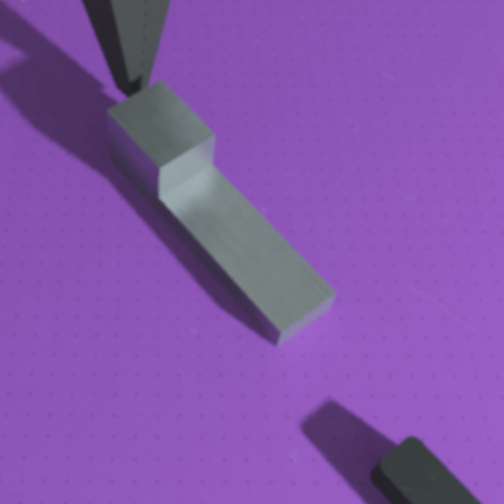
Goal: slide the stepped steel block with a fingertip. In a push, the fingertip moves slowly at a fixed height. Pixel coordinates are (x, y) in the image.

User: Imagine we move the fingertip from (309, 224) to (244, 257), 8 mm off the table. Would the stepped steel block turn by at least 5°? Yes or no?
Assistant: Yes
